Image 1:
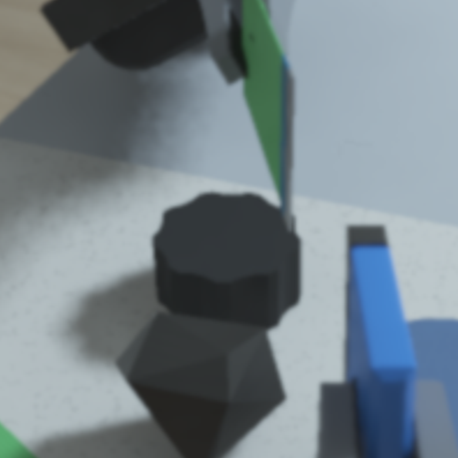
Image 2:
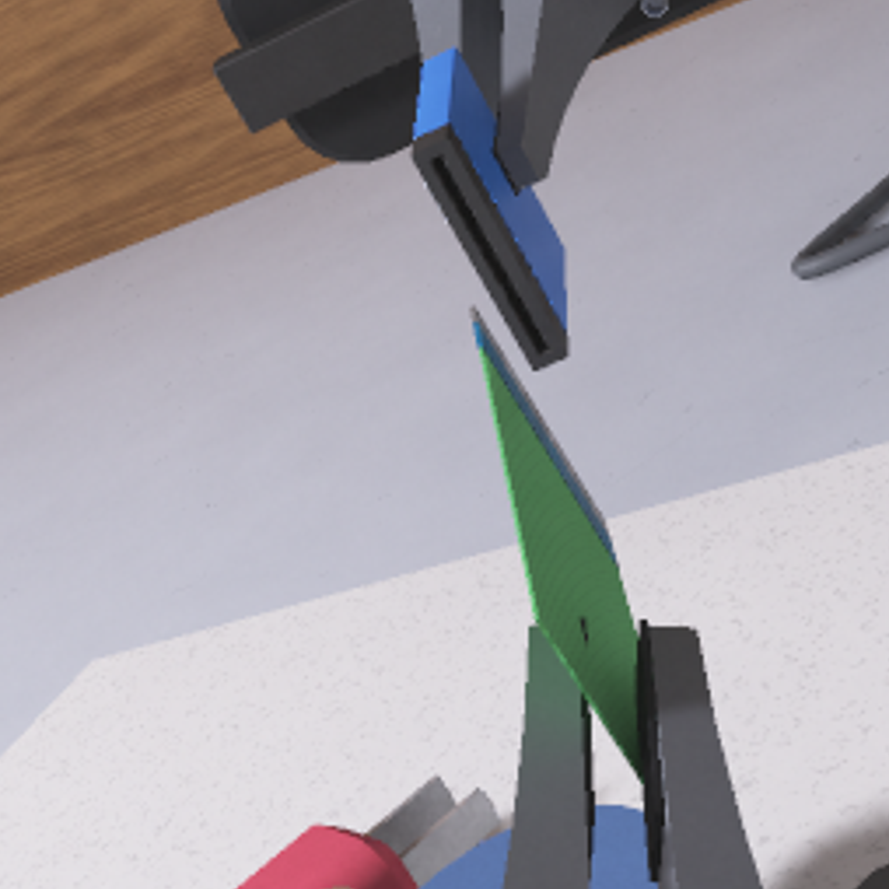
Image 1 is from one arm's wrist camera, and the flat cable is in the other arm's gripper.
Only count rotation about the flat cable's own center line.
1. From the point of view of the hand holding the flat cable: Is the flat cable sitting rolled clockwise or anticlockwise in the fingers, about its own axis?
Anticlockwise
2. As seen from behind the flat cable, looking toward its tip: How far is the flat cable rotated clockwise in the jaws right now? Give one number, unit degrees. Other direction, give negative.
-30
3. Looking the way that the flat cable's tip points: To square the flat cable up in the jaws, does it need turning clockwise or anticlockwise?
Clockwise
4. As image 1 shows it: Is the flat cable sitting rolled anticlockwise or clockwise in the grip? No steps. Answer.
Clockwise
